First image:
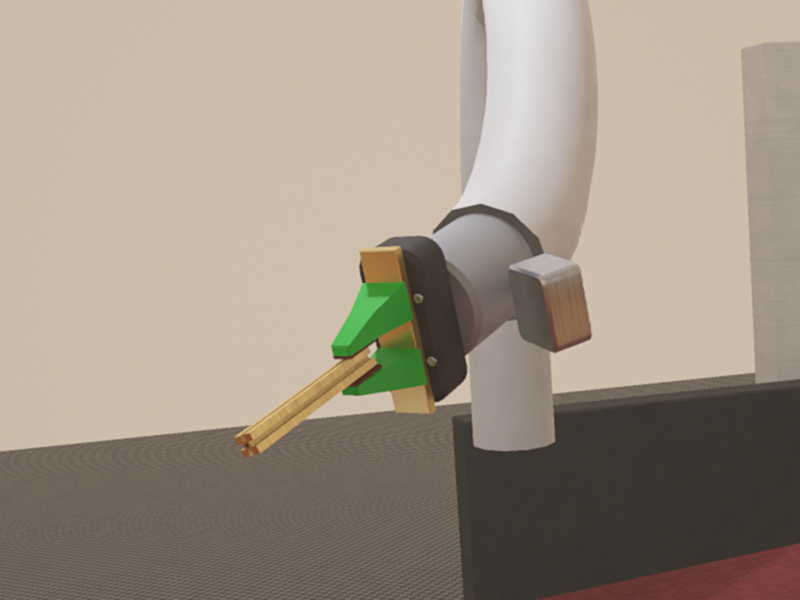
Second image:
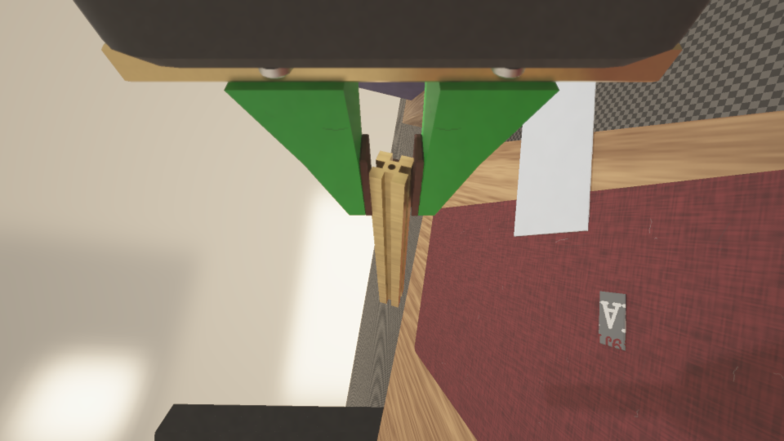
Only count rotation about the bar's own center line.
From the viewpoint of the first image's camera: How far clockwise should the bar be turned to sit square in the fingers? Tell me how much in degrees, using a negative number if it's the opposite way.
+17
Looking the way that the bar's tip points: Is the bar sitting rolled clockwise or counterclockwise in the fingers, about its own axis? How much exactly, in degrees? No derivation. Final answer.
17° clockwise
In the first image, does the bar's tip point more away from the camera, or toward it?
Toward
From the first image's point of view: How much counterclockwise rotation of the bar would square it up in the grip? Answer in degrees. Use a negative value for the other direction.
-17
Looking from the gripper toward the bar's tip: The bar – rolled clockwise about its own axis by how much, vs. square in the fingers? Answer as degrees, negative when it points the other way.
+17
